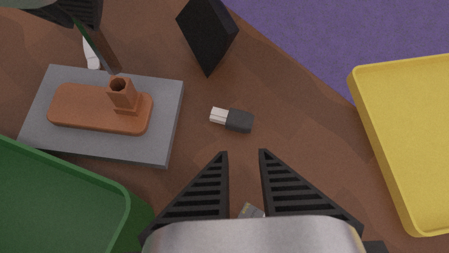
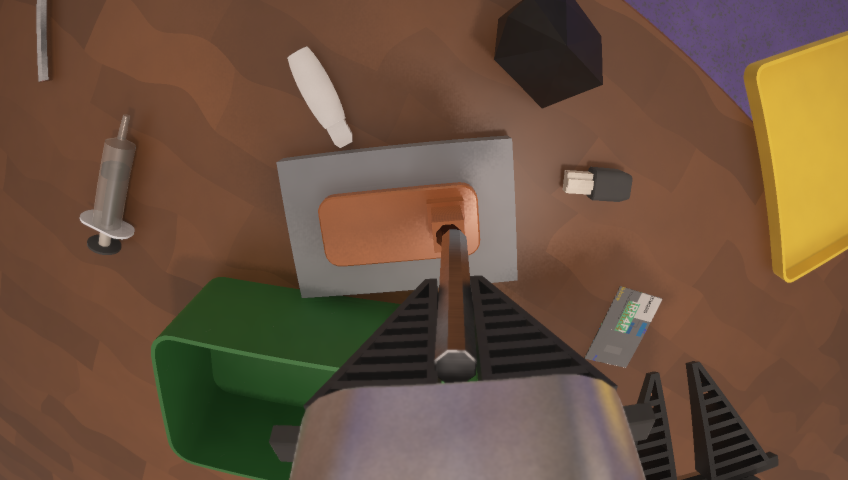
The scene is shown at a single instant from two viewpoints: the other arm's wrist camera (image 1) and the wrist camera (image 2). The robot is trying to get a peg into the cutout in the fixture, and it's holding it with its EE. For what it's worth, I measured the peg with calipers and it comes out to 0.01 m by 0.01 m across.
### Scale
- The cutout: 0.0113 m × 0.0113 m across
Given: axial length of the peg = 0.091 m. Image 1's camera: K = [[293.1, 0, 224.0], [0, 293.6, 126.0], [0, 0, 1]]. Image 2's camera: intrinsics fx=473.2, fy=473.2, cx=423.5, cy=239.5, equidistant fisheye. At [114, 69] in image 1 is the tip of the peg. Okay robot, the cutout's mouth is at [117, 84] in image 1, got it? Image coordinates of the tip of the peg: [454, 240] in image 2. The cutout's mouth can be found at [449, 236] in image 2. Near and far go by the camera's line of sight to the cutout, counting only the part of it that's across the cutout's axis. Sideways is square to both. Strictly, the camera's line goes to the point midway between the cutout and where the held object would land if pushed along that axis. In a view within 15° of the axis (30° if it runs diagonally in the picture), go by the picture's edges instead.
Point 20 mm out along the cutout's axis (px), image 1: [108, 68]
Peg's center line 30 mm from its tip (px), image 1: [96, 40]
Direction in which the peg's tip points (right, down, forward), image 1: [0.02, 0.40, 0.92]
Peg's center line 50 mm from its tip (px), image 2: [454, 294]
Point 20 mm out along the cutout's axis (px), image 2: [451, 252]
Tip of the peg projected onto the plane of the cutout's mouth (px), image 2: [452, 229]
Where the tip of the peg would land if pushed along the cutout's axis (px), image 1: [121, 81]
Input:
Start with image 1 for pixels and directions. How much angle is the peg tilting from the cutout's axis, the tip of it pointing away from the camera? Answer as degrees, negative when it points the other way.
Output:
-2
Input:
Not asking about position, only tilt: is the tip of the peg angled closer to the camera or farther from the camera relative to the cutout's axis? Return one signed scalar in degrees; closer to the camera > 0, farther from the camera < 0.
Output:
2
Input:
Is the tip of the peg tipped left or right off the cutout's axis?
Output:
Right
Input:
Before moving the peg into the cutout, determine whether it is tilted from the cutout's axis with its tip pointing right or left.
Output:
Right
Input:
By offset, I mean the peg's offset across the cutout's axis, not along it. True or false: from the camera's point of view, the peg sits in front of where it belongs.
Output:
False
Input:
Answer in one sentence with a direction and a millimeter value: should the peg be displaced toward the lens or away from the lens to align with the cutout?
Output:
It should be displaced 1.4 mm toward the lens.
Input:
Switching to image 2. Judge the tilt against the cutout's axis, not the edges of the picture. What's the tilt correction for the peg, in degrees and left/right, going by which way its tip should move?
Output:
3° left
